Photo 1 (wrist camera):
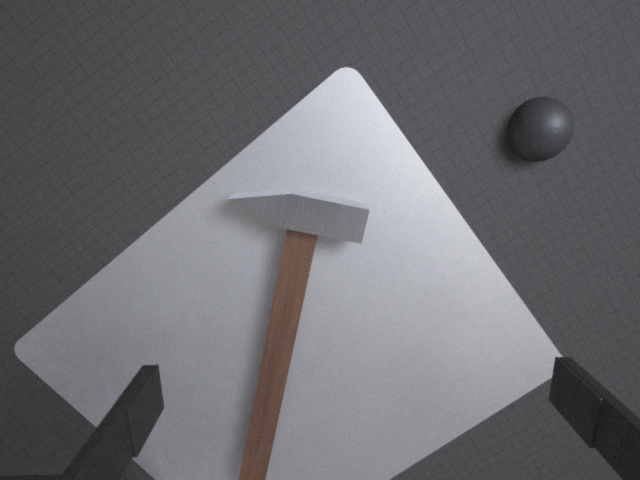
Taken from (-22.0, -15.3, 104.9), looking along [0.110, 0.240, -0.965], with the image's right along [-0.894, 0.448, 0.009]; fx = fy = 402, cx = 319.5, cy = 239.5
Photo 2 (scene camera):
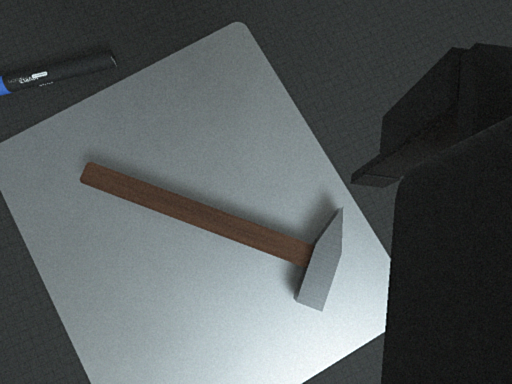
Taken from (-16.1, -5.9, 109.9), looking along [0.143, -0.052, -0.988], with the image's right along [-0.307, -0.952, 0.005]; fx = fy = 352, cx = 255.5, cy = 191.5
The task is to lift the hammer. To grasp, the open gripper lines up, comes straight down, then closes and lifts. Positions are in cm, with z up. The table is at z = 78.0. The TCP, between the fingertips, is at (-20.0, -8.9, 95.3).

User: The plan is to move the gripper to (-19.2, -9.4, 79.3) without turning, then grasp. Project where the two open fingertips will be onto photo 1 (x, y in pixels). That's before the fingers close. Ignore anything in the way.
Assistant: (236, 235) and (399, 232)

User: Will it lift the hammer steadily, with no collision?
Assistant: Yes

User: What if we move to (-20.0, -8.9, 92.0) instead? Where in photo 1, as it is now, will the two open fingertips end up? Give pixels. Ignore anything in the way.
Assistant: (195, 329) and (499, 323)

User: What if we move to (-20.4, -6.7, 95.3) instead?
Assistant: (213, 438) and (586, 431)
